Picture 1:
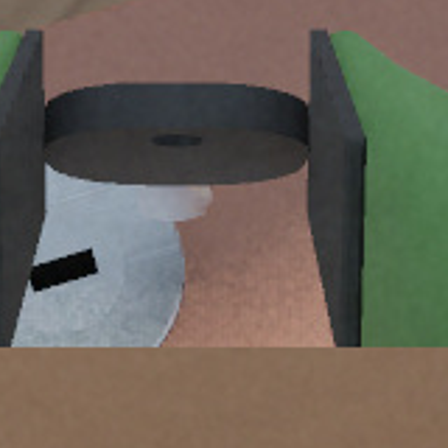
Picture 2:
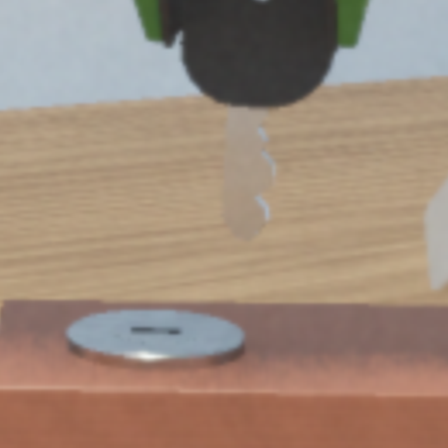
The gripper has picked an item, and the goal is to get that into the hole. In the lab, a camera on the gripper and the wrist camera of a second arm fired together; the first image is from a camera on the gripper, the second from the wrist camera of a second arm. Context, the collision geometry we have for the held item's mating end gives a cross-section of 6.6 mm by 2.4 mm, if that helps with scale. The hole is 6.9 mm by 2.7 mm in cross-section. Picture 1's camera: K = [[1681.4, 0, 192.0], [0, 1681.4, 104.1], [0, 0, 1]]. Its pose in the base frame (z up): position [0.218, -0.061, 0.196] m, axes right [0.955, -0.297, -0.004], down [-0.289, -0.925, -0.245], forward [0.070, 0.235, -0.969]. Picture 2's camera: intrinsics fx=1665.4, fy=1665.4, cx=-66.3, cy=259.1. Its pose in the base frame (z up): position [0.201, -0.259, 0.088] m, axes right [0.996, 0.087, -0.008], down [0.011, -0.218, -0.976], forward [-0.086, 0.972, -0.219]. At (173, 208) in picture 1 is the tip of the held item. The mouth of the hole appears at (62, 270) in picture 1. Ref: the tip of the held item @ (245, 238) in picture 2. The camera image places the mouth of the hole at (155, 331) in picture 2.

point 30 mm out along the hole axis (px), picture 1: (34, 217)
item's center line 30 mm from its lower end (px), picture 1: (176, 133)
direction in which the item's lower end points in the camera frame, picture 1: [-0.02, 0.25, 0.97]
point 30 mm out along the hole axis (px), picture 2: (160, 117)
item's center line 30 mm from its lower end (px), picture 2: (258, 19)
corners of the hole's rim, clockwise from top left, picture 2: (130, 328), (180, 328), (181, 333), (131, 333)
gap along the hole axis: 13.2 mm
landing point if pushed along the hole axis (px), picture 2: (242, 331)
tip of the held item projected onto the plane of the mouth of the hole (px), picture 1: (175, 232)

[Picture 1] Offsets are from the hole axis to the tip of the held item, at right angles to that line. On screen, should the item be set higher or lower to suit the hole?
lower

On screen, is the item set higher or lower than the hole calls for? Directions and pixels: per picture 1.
higher

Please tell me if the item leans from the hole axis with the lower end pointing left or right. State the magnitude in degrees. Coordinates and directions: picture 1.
left, 1 degree

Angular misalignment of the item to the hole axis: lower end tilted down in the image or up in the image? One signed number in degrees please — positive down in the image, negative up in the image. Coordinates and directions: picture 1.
0

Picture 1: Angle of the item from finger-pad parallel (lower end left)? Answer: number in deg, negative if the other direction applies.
1

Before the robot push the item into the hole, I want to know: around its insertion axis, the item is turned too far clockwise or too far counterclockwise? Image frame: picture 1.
Too far clockwise
